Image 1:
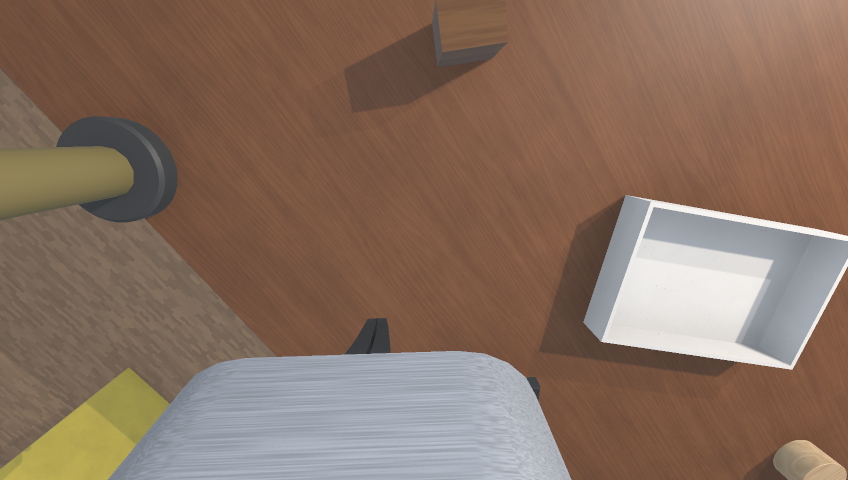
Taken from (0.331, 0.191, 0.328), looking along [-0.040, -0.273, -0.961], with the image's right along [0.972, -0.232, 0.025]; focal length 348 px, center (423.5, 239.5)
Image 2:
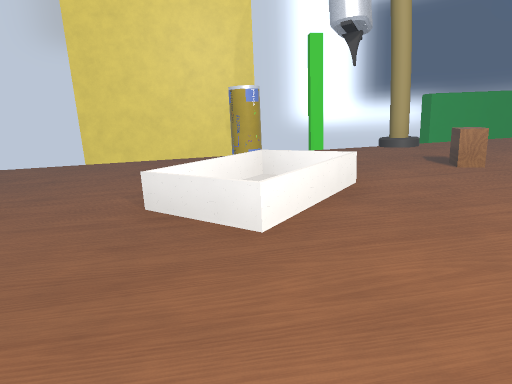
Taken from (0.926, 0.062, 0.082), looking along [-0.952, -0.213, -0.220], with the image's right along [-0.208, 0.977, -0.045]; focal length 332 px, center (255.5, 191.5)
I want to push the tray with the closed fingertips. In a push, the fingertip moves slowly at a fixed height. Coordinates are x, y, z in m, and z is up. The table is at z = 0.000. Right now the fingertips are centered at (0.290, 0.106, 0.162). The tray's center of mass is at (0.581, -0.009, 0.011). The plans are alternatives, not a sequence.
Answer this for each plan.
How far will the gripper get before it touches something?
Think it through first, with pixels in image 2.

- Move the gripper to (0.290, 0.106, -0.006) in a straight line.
Path of the gripper's tip: (354, 65) to (352, 161)
Height above the table: 0.162 m to -0.006 m
After 0.163 m, a finger hits the table at (351, 158).
Answer: About 0.163 m

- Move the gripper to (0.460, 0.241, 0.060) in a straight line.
Path of the gripper's tip: (354, 65) to (476, 125)
Height above the table: 0.162 m to 0.060 m
Nothing is in the way.
Answer: All the way

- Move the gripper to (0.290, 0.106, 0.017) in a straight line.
Path of the gripper's tip: (354, 65) to (353, 148)
Height above the table: 0.162 m to 0.017 m
Nothing is in the way.
Answer: All the way
